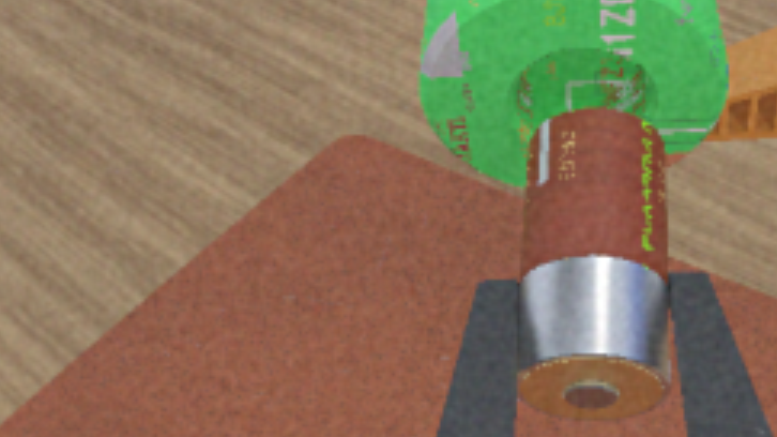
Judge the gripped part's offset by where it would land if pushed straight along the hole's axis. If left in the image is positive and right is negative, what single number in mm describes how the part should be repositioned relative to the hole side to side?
+2.3 mm
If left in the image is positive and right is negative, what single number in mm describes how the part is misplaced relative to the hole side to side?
-2.3 mm
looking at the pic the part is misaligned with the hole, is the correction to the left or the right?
to the left
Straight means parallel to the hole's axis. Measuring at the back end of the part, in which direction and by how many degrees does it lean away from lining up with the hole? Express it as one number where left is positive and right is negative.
+4°
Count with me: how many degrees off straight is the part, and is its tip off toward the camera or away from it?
5 degrees, toward the camera.
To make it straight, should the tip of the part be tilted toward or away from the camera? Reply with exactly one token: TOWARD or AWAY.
AWAY
